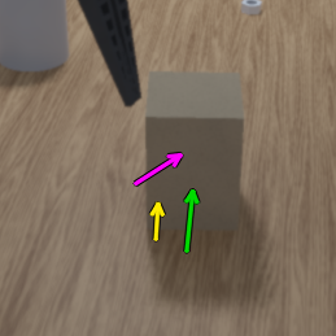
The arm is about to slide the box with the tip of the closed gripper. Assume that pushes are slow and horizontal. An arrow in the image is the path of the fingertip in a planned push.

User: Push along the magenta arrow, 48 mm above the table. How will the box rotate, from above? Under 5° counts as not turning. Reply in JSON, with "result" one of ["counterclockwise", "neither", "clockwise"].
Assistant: {"result": "clockwise"}
